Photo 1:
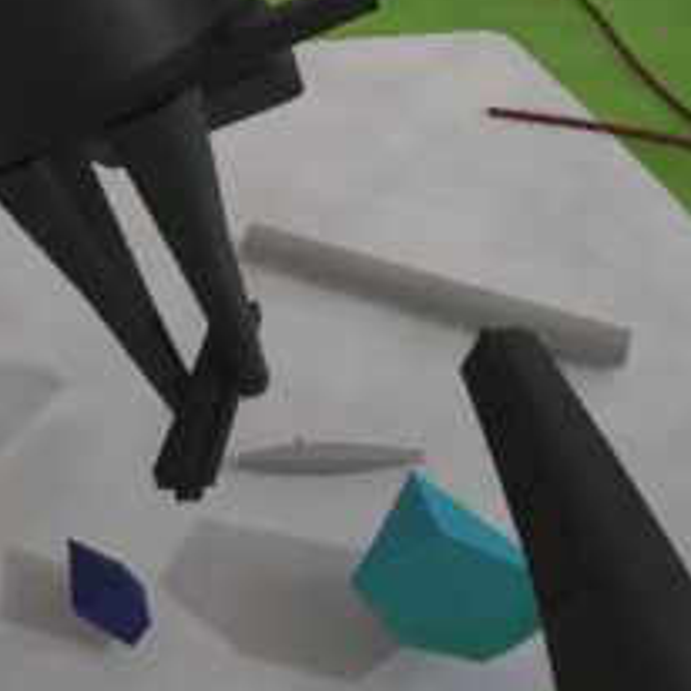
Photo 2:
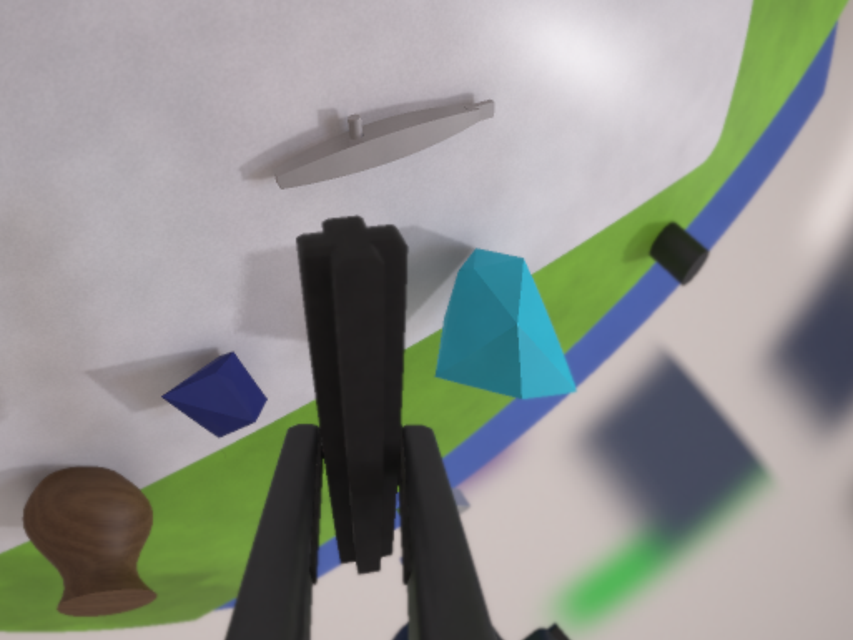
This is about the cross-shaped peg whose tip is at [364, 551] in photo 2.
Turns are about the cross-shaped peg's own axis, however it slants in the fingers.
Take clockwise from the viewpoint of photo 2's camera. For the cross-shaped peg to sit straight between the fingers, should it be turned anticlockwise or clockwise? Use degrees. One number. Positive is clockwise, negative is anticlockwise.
10.2
